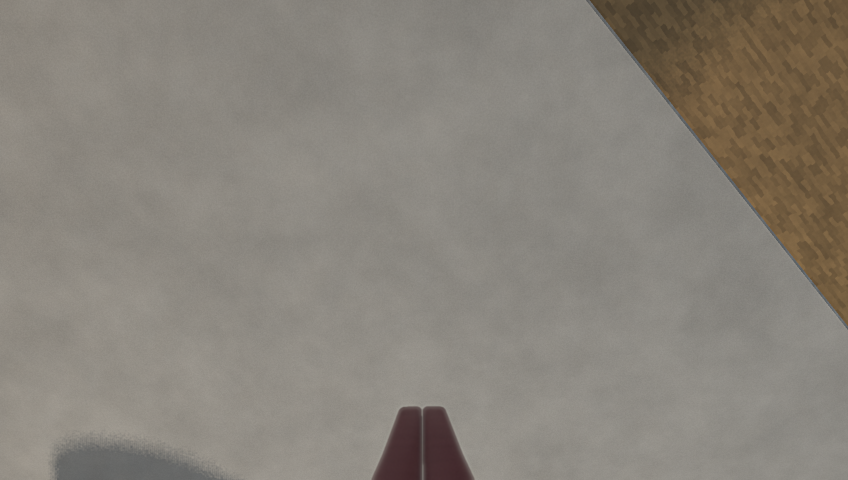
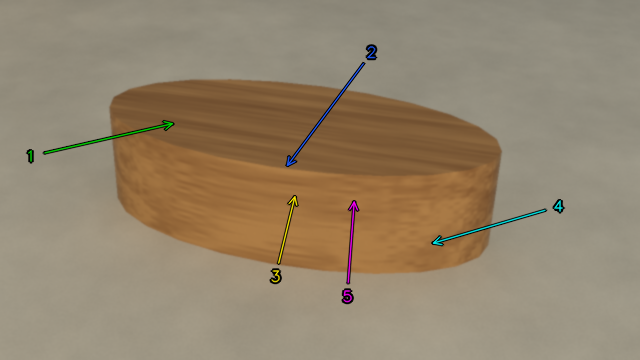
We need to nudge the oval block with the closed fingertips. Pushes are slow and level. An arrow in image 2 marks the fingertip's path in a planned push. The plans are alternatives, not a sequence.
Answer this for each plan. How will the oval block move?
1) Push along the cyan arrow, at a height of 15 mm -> It slides, and turns clockwise by about 20° (seen from above).
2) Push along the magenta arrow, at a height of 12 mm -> It slides, and turns counterclockwise by about 20° (seen from above).
